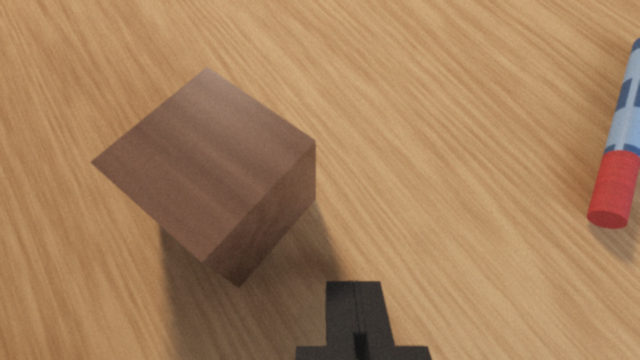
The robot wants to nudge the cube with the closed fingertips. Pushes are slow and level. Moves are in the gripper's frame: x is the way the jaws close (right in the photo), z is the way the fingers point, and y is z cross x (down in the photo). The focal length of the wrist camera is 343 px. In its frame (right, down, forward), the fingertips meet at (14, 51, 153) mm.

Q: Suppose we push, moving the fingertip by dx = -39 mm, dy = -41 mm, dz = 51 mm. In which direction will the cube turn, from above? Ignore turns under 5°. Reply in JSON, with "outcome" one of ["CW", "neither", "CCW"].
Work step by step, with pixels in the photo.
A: The push goes from (352, 293) to (272, 163).
In the photo, it goes mostly up.
The center of mass is at (224, 183). Projected to the push's height, it's at (232, 198).
The push's line passes right of the center of mass.
Pushing up, right of the center of mass, turns it counterclockwise.
Answer: {"outcome": "CCW"}

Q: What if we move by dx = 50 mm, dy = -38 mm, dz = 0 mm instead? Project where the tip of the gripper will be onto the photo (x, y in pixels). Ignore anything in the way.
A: (481, 221)
